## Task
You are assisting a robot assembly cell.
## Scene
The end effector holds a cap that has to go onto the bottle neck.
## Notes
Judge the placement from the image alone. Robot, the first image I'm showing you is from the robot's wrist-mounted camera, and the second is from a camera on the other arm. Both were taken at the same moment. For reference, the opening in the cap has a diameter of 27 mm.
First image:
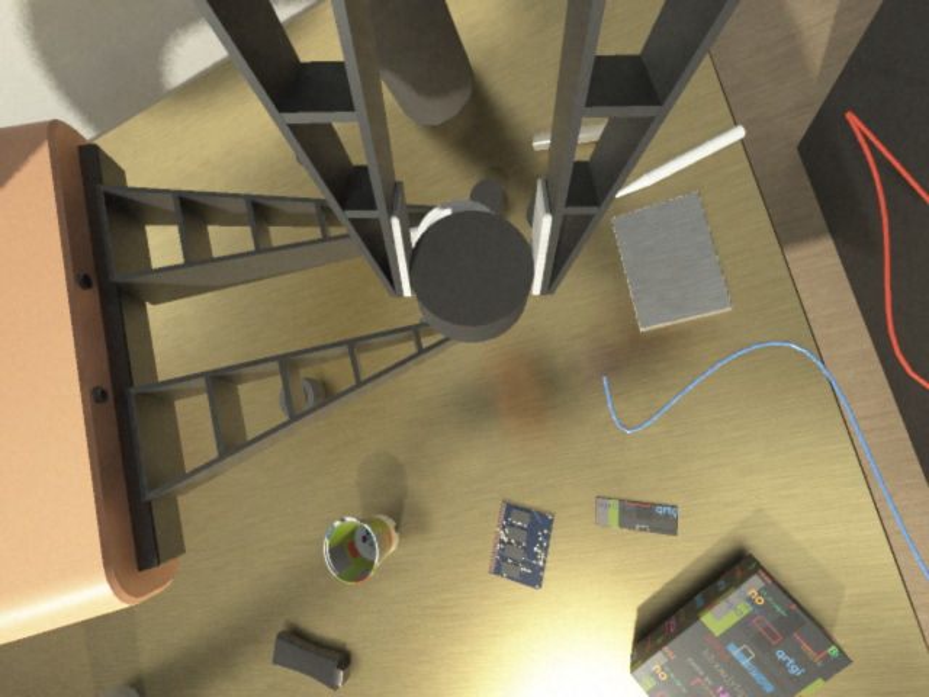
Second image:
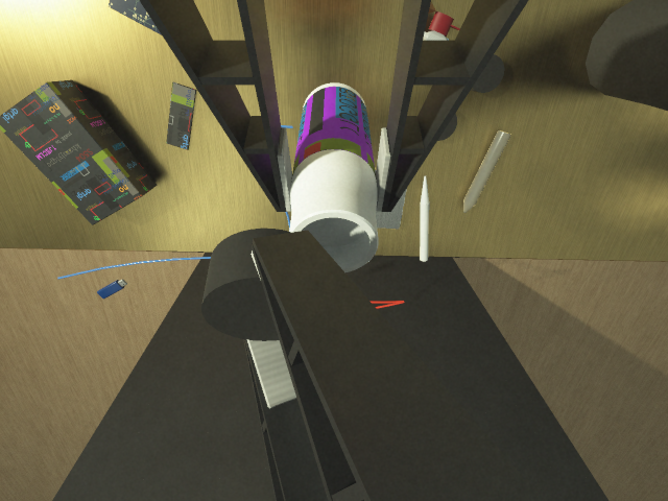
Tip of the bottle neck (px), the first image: (459, 240)
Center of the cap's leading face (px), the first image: (471, 289)
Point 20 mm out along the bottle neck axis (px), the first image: (454, 210)
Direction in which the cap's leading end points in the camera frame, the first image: [0.02, 0.25, 0.97]
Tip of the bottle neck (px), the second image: (333, 245)
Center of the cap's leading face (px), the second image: (268, 265)
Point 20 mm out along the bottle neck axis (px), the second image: (332, 302)
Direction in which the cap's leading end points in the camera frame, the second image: [-0.08, -0.76, 0.64]
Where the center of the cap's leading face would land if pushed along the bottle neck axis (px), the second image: (272, 243)
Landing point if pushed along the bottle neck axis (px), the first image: (473, 297)

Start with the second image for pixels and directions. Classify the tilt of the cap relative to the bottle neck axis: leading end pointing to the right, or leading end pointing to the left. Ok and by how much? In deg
Left, 5 degrees

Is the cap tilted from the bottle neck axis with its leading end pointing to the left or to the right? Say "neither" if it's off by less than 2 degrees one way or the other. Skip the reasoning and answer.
Left

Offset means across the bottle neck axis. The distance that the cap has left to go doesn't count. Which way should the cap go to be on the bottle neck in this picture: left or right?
right

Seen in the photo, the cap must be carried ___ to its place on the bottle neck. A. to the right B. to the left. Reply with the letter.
A

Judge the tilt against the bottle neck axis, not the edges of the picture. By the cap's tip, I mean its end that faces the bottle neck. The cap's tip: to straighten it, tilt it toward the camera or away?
Away, by 3°.

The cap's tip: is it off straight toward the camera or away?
Toward, by 3°.

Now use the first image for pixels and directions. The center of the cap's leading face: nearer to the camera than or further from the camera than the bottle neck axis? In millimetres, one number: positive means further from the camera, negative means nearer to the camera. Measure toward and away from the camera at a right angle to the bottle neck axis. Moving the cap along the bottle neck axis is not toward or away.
-17.4
